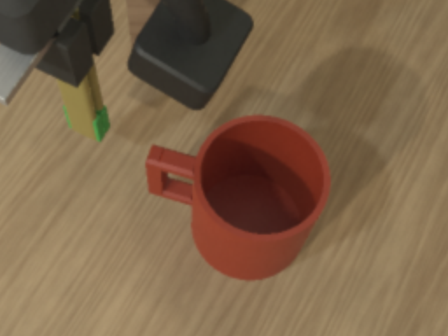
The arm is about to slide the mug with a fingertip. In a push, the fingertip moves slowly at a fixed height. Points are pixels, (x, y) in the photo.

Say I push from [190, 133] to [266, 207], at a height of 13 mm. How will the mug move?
It slides, and turns clockwise by about 45° (seen from above).
